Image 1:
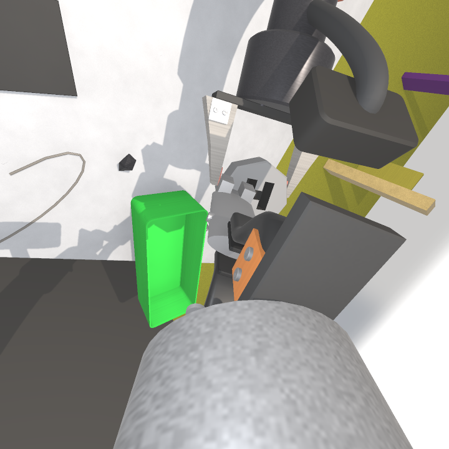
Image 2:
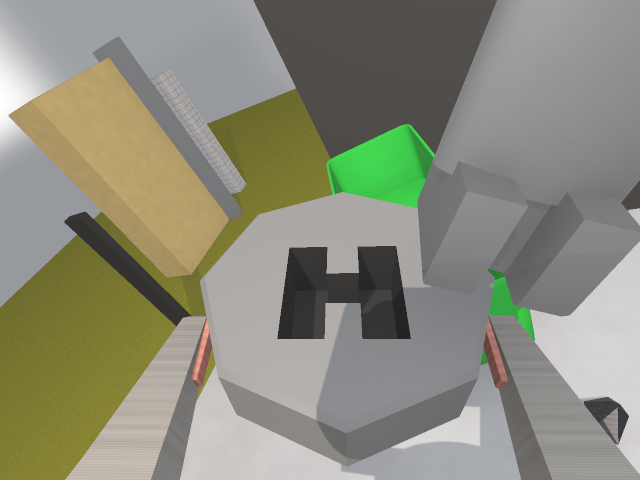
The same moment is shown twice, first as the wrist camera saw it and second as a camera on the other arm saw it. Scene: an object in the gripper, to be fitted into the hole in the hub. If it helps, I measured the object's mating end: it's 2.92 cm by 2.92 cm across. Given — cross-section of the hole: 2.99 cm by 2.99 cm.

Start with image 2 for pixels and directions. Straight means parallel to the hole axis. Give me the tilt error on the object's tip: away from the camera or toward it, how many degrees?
Toward the camera, 6°
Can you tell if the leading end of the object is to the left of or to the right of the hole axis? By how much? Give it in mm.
30 mm right
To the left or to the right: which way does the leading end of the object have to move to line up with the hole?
left
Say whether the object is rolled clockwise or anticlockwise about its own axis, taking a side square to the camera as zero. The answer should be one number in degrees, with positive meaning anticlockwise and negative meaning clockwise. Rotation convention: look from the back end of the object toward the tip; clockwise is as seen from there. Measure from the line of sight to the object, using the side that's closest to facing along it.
26
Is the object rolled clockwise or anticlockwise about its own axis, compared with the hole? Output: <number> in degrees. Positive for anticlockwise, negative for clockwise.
-7
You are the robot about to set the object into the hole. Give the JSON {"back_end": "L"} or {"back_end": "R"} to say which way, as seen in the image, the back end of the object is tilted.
{"back_end": "R"}
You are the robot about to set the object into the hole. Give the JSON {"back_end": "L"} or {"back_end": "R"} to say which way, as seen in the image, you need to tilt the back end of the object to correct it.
{"back_end": "L"}
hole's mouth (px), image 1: (256, 195)
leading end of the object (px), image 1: (231, 193)
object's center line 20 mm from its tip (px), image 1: (232, 201)
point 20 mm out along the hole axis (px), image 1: (264, 202)
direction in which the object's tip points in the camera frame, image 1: [-0.01, -0.46, 0.89]
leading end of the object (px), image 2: (480, 255)
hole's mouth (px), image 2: (342, 287)
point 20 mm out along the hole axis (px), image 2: (341, 227)
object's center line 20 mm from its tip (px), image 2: (526, 178)
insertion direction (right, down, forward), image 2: [0.05, 0.72, 0.69]
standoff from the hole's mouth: 12 mm
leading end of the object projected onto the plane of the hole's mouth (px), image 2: (469, 288)
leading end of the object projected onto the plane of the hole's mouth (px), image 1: (228, 189)
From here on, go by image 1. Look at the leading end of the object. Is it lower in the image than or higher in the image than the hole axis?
higher
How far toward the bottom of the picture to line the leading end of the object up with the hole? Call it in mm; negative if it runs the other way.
8
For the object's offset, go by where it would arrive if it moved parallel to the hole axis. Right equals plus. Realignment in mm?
30 mm
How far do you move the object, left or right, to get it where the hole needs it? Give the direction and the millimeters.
30 mm right
